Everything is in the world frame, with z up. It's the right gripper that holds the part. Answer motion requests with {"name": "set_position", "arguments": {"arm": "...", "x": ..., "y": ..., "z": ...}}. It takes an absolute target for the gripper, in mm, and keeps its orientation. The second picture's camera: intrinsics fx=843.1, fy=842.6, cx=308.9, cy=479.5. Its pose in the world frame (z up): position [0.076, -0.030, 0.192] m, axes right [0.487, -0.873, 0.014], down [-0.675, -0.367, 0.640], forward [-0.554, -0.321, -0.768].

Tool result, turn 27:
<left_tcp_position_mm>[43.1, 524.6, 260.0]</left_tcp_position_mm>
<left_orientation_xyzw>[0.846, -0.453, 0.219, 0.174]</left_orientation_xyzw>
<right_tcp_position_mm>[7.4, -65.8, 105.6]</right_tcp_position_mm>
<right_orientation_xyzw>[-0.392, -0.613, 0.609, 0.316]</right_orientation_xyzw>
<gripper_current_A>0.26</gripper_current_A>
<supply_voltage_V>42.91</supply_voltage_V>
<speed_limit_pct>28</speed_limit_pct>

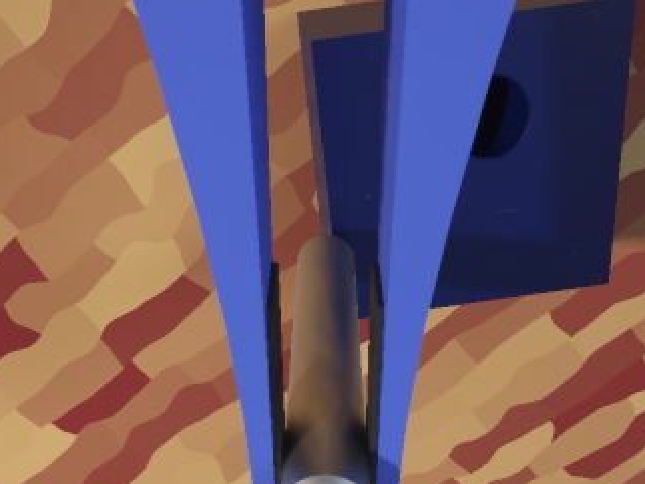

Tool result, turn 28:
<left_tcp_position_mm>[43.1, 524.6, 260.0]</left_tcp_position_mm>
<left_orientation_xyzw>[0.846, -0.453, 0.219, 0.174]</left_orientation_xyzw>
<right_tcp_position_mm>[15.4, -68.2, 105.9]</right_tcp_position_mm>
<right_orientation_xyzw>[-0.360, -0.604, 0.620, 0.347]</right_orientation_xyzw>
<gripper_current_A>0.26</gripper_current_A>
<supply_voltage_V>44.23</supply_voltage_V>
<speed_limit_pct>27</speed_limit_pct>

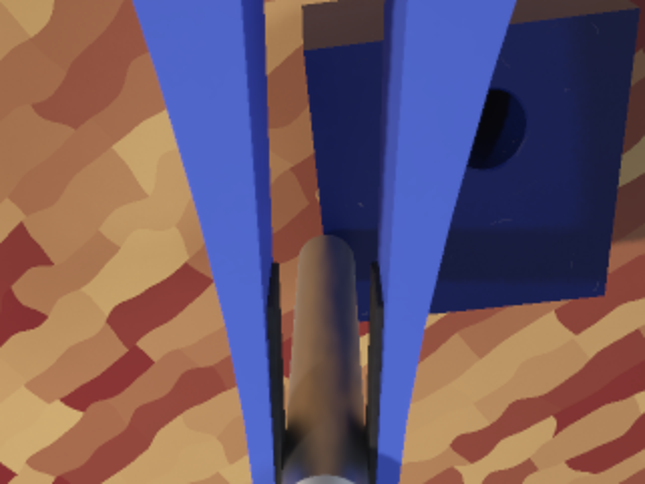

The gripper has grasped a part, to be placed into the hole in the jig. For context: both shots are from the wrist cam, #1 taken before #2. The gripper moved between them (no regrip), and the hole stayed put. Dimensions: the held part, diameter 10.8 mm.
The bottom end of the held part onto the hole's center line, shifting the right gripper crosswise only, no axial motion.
{"name": "set_position", "arguments": {"arm": "right", "x": 49.7, "y": -81.8, "z": 105.9}}
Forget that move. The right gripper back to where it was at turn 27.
{"name": "set_position", "arguments": {"arm": "right", "x": 7.4, "y": -65.8, "z": 105.6}}
